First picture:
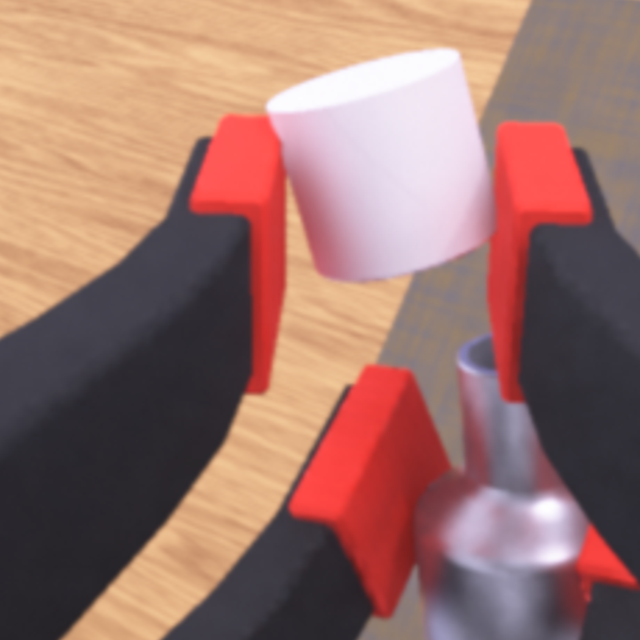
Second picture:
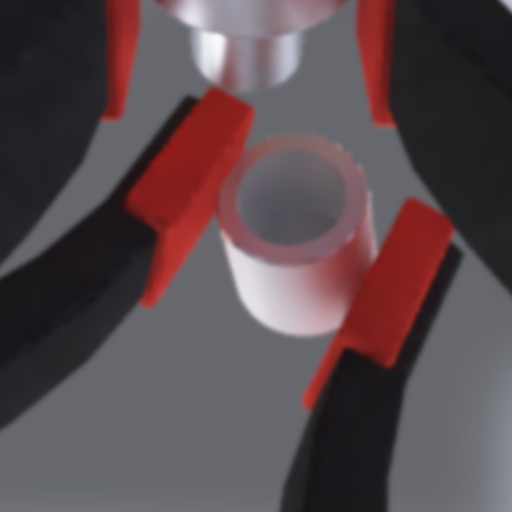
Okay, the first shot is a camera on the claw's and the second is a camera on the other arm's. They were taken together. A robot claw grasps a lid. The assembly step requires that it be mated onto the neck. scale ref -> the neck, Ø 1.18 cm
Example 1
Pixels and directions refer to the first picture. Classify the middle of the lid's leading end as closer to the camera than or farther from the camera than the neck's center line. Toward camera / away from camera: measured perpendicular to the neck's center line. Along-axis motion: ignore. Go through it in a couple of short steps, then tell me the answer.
The first picture: leading end at (408, 245), neck at (517, 351)
The second picture: leading end at (291, 195), neck at (247, 46)
Let g be the gap along the axis, d the offset away from the first picture's camera, and s the offset to the right in the first picture
s ≈ -9.2 mm
In the first picture it looks 9.7 mm out along the axis: 0.92 g + 0.38 d + 0.02 s = 9.7
In the second picture it looks 16.1 mm out along the axis: 0.59 g - 0.72 d - 0.36 s = 16.1
Solving: g = 13.5 mm, d = -6.7 mm
Answer: closer

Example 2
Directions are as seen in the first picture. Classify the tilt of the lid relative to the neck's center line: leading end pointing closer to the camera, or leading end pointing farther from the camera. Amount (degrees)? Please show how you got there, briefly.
If it were straight, the lid would be seen about 72° from end-on
It's seen about 73° from end-on
Its rear end leans 73 - 72 = 1° farther from the camera, so its leading end points closer to the camera
Answer: closer, 1°

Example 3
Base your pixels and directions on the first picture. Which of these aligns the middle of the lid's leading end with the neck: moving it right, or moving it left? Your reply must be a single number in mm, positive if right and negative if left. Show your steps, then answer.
Leading end at (408, 245), neck at (517, 351)
Gap along the axis ≈ 13.5 mm
Pushed straight on, it lands at (420, 387)
Its miss has a component of 99.4 px left
Scale that way ≈ 10.83 px/mm
Offset = 99.4 / 10.83 = 9.2 mm
Answer: 9.2

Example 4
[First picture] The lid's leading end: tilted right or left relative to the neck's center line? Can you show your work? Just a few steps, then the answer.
Leading end at (408, 245)
10 mm back along its center line: (378, 137)
If it were straight, that would be at (398, 134)
The difference has a component of 20.2 px left
At about 11.63 px/mm, that's 20.2 / 11.63 = 1.7 mm
Its rear end leans asin(1.7 / 10) = 10° that way, so its leading end points right
Answer: right
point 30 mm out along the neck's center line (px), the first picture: (496, 38)
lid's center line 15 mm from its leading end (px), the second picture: (306, 266)
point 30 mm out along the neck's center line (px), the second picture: (243, 187)
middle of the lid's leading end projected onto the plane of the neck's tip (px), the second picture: (297, 129)

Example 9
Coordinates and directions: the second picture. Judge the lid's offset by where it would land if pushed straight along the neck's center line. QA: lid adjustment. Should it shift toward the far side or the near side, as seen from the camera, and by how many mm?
Far side, 9.8 mm
